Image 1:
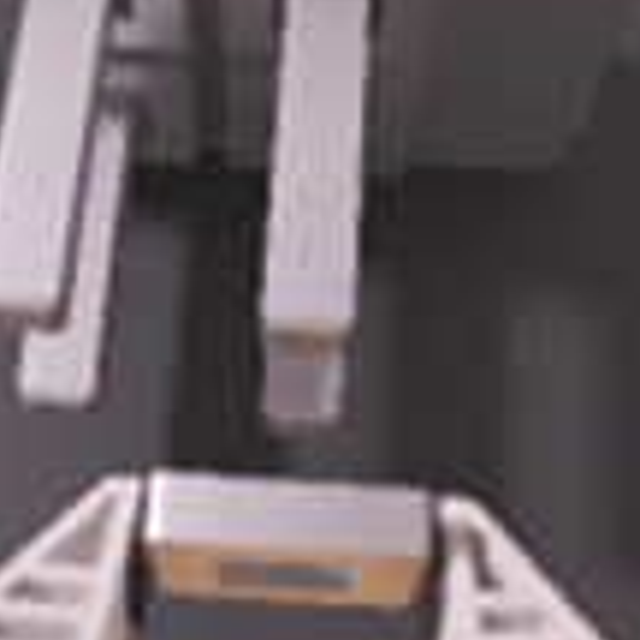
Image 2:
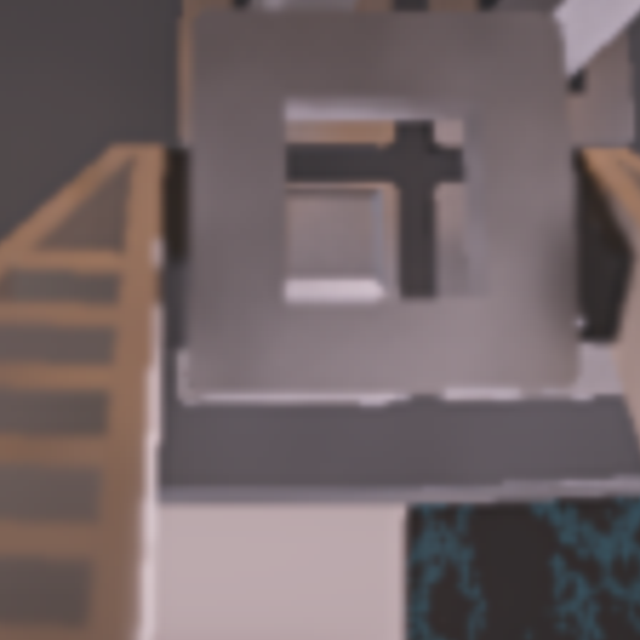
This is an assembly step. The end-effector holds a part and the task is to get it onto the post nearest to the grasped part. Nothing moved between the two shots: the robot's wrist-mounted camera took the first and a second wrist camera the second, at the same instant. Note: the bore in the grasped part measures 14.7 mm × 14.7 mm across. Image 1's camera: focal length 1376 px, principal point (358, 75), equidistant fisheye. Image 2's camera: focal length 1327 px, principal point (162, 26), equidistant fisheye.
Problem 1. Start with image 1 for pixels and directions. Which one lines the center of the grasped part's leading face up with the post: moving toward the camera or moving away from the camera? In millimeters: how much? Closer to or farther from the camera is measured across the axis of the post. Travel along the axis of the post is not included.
1 mm away
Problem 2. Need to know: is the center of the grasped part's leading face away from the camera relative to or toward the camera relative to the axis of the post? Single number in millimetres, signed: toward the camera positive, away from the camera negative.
1
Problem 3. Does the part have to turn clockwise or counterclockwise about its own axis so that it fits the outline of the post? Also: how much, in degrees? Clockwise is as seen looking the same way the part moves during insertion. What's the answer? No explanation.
0.0 degrees
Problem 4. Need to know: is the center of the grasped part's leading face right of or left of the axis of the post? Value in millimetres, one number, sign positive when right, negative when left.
-1
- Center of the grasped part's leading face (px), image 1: (289, 515)
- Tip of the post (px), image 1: (306, 342)
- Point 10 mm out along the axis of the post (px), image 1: (301, 425)
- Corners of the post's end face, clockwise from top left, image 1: (273, 328), (340, 332), (337, 356), (272, 352)
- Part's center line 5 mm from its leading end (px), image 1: (287, 560)
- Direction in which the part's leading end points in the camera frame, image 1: [0.04, -0.85, 0.53]
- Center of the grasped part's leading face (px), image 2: (372, 212)
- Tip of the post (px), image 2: (332, 238)
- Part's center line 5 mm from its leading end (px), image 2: (382, 201)
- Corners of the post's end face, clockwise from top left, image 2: (291, 197), (372, 198), (373, 278), (291, 278)
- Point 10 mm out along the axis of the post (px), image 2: (346, 221)
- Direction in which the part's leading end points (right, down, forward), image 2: [0.01, 0.30, 0.95]
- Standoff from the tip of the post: 21 mm
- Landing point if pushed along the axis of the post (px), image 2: (340, 248)
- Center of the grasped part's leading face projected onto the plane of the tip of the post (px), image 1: (300, 339)
